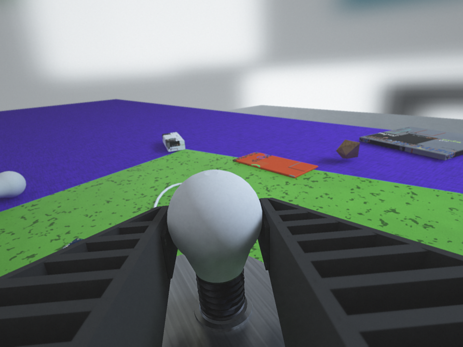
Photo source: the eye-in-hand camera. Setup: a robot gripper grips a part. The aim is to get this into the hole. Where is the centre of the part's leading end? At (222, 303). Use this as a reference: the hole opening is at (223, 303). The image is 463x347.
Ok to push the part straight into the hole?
No. Move the part 0.8 mm farther from the camera. Then slide it straight in.
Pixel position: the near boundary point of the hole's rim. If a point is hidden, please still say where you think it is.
(225, 324)
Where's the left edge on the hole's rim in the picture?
(199, 306)
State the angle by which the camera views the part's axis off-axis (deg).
45°
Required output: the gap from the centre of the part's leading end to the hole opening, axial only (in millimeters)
1.1 mm
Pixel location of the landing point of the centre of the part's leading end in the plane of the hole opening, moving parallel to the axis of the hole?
(222, 305)
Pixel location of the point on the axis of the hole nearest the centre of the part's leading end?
(223, 301)
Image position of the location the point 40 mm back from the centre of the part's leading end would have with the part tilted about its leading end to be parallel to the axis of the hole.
(211, 179)
